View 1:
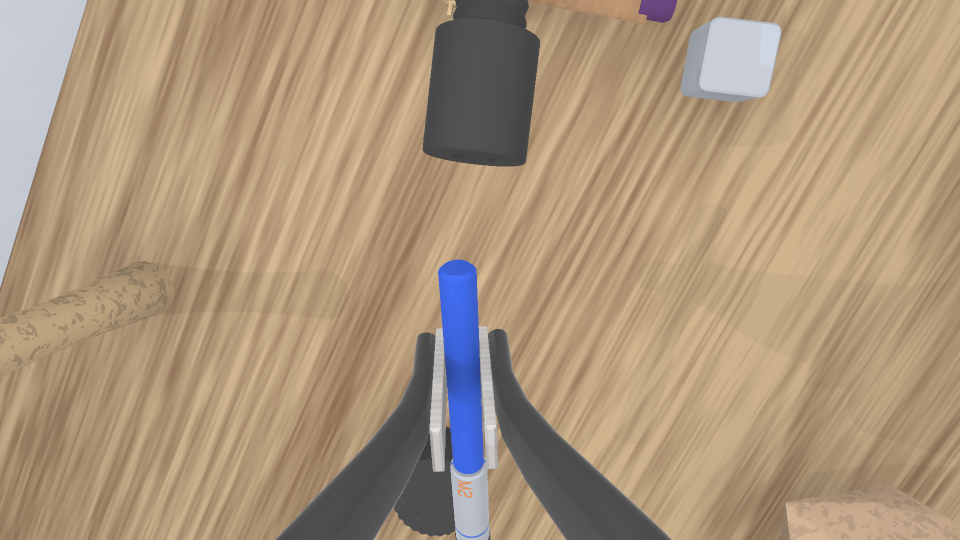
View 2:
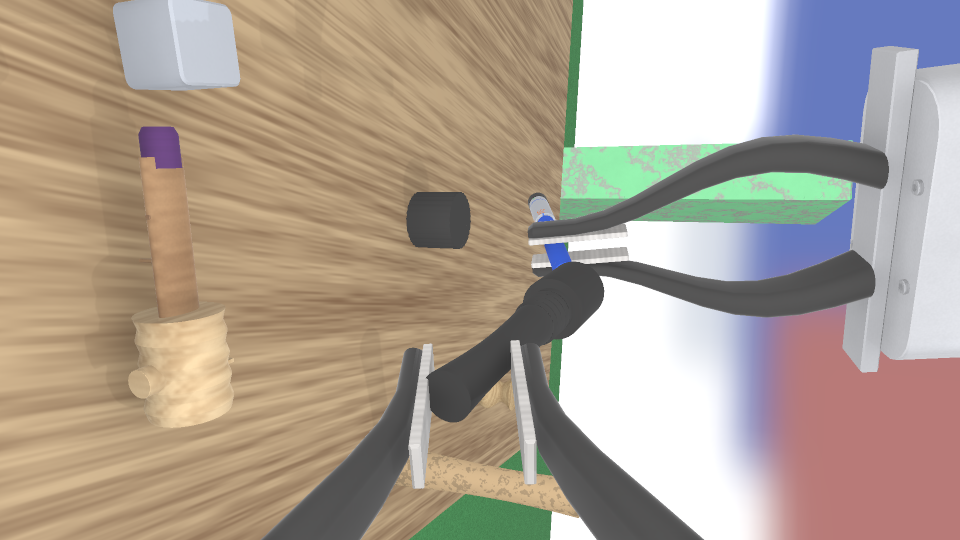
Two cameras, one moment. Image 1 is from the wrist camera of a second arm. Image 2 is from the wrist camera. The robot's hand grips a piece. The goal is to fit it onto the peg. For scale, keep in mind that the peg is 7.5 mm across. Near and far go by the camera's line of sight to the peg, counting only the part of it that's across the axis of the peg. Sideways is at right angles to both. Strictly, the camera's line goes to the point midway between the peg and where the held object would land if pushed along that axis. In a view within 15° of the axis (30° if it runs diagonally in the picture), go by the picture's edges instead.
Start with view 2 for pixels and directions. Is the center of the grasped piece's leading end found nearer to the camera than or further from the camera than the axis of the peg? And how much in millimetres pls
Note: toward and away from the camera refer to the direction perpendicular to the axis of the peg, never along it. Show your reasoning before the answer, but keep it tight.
View 2: leading end at (576, 289), peg at (565, 273)
View 1: leading end at (474, 158), peg at (457, 267)
Let g be the gap along the axis, d the offset away from view 2's camera, and s the offset to the right in view 2
s ≈ 1.5 mm
In view 2 it looks 5.8 mm out along the axis: 0.42 g + 0.91 d - 0.01 s = 5.8
In view 1 it looks 18.6 mm out along the axis: 0.85 g - 0.12 d - 0.51 s = 18.6
Solving: g = 22.2 mm, d = -3.9 mm
Final answer: nearer, 3.9 mm
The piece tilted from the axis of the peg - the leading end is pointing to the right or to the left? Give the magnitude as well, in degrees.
right, 25°
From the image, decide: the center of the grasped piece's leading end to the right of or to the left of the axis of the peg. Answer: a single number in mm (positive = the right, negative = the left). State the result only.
1.5
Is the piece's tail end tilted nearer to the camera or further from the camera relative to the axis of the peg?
nearer
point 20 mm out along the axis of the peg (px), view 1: (451, 170)
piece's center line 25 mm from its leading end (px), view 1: (490, 10)
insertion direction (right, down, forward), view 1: [0.04, 0.85, 0.53]
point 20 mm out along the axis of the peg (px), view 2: (574, 298)
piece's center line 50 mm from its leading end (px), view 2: (505, 347)
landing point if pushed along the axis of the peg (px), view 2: (565, 262)
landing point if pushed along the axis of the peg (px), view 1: (477, 267)
